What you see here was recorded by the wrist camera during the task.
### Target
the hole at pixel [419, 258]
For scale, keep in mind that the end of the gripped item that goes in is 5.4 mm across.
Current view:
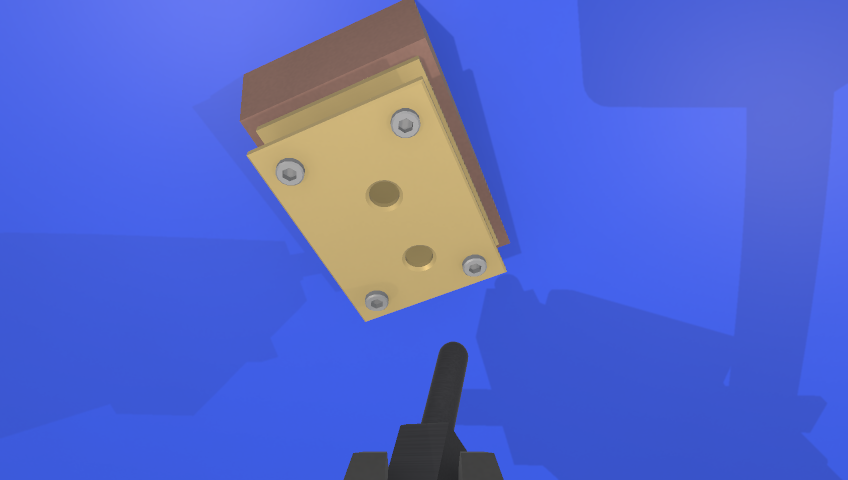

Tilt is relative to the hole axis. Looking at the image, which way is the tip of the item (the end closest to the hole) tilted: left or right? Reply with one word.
right
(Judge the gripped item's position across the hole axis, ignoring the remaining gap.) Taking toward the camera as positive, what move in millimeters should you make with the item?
6 mm
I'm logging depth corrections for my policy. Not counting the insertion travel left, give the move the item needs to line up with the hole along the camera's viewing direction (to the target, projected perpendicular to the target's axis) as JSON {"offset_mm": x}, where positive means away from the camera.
{"offset_mm": -6}
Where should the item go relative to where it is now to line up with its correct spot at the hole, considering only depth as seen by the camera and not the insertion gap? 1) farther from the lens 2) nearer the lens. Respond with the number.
2
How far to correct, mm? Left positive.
5 mm
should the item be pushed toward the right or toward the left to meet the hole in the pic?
toward the left
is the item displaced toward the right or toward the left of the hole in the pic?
toward the right
